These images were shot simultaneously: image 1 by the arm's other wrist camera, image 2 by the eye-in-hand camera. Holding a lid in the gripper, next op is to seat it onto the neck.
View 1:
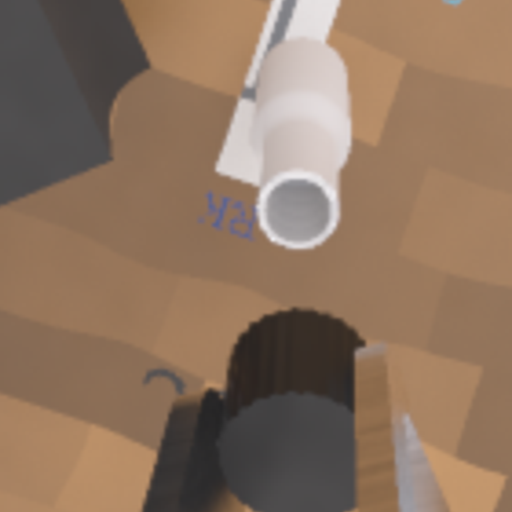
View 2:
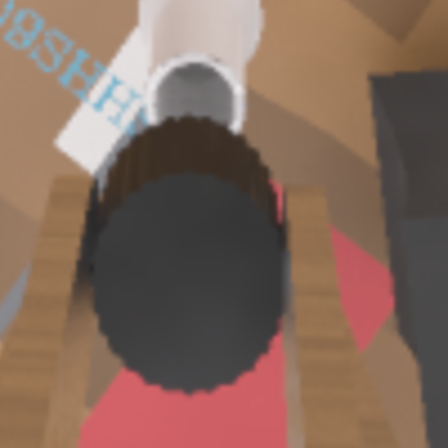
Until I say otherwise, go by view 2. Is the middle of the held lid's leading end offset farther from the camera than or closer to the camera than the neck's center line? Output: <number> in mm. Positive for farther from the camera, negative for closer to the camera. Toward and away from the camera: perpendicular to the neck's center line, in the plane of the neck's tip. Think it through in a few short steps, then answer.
View 2: leading end at [188, 212], neck at [194, 105]
View 1: leading end at [301, 370], neck at [297, 210]
Let g be the gap along the axis, d the offset away from view 2's camera, and s the offset to the right in view 2
s ≈ 0.0 mm
In view 2 it looks 9.6 mm out along the axis: 0.49 g + 0.87 d = 9.6
In view 1 it looks 18.2 mm out along the axis: 0.54 g - 0.81 d + 0.23 s = 18.2
Solving: g = 27.2 mm, d = -4.3 mm
Answer: -4.3
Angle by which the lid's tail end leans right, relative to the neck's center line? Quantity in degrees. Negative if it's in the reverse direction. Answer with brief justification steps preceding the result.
Leading end at [188, 212]
10 mm back along its center line: [189, 270]
If it were straight, that would be at [184, 283]
The difference has a component of 4.0 px right
At about 10.35 px/mm, that's 4.0 / 10.35 = 0.4 mm
Its tail end leans asin(0.4 / 10) = 2° that way, so its leading end points left
Answer: 2
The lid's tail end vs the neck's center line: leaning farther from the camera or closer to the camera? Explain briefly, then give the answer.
Leading end at [188, 212]
10 mm back along its center line: [189, 270]
If it were straight, that would be at [184, 283]
The difference has a component of 12.1 px closer to the camera
At about 10.74 px/mm, that's 12.1 / 10.74 = 1.1 mm
Its tail end leans asin(1.1 / 10) = 6° that way, so its leading end points farther from the camera
Answer: Closer
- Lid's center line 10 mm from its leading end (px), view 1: [298, 445]
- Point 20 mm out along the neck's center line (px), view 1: [294, 299]
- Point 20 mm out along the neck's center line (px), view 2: [188, 209]
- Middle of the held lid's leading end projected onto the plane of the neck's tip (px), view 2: [196, 70]
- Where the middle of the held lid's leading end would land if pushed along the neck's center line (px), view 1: [304, 236]
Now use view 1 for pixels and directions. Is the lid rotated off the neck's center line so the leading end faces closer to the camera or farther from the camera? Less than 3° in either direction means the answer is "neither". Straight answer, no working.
Closer
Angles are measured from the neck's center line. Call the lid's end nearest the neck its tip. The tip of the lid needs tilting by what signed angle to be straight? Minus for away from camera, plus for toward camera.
-7°
